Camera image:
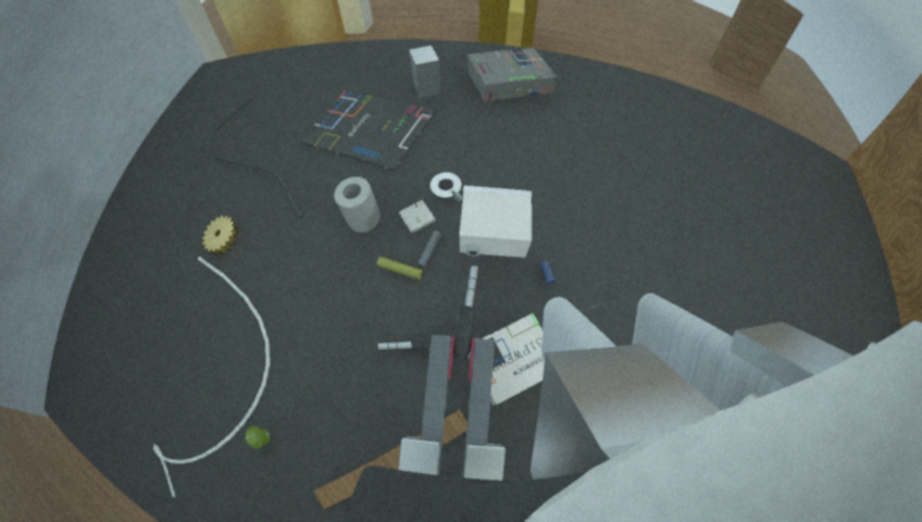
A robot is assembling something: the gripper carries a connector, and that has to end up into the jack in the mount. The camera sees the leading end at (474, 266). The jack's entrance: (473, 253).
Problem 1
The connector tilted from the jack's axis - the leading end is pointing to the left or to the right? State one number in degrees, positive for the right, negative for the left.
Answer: 4.1

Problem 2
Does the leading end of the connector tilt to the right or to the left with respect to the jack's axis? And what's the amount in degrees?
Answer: 4.1 degrees right

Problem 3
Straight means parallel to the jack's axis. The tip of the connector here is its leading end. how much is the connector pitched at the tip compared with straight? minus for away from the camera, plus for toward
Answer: +6.8°

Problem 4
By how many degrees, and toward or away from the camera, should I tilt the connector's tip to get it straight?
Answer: 6.8 degrees, away from the camera.

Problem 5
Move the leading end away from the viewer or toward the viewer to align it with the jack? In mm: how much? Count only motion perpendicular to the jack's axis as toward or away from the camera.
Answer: 7.3 mm away

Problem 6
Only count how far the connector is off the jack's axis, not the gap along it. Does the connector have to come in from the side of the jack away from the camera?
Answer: No
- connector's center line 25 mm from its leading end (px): (469, 300)
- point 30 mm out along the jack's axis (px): (469, 290)
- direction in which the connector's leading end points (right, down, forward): [0.16, -0.94, 0.30]
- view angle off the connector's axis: 73.2 degrees
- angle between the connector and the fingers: 7.2 degrees
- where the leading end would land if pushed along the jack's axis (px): (476, 248)
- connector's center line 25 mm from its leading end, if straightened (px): (472, 300)
